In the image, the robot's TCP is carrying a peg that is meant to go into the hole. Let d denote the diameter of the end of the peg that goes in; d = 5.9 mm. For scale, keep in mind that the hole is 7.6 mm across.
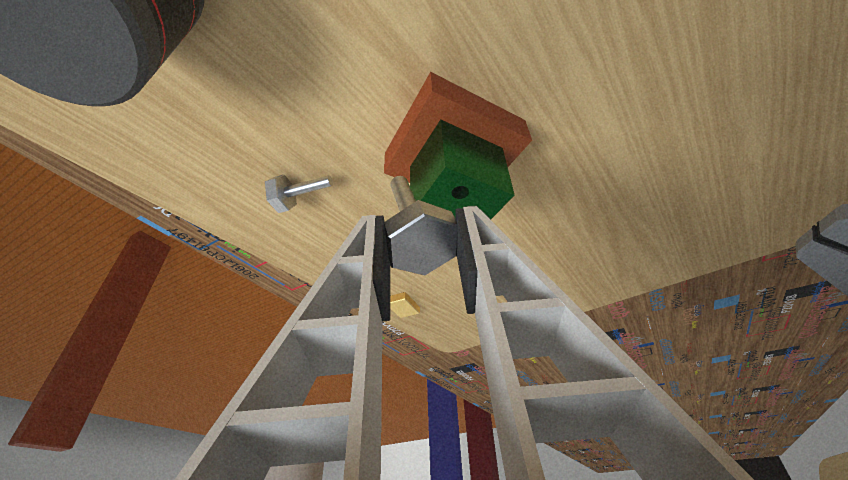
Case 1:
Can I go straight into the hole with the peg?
Not yet. Swing the peg's tail end 13° left and 11° farther from the camera, pivoting on its tip. Move the peg 22.4 mm right and 27.4 mm farther from the camera. Then slide it straight in.
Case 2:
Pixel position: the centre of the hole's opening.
(460, 192)
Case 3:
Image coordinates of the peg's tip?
(399, 183)
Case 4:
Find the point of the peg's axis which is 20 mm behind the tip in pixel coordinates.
(412, 217)
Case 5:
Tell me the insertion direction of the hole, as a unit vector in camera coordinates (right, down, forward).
[-0.03, -0.78, 0.62]
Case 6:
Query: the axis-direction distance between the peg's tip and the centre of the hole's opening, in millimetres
21.7
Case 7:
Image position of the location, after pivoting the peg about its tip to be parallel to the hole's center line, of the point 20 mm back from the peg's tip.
(398, 229)
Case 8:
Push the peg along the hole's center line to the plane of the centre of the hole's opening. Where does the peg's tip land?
(399, 143)
